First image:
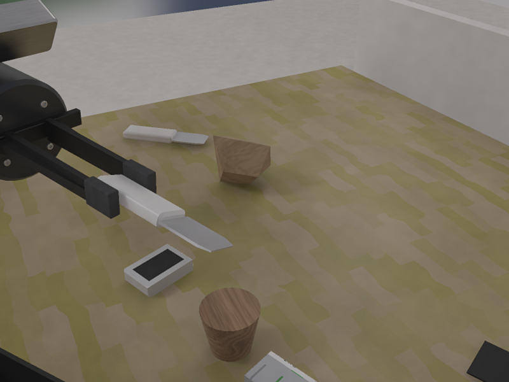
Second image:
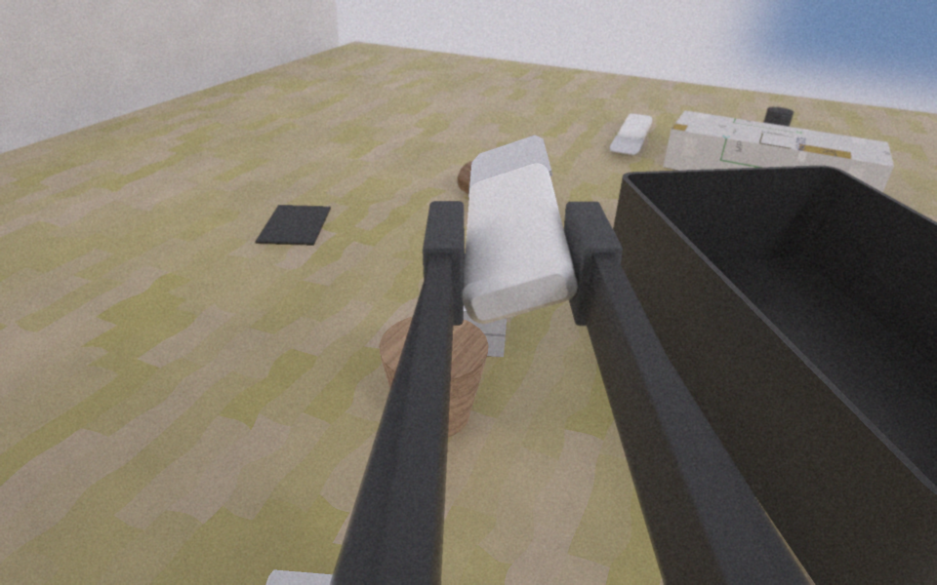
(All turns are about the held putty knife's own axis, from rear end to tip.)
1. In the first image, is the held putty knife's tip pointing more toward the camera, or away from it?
Toward
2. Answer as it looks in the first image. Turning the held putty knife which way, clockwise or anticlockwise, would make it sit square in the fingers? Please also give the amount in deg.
Anticlockwise, 20°
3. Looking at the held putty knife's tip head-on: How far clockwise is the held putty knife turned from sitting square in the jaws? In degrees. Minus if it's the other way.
20
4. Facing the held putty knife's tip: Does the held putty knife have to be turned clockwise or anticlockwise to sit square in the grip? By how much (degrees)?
Anticlockwise, 20°
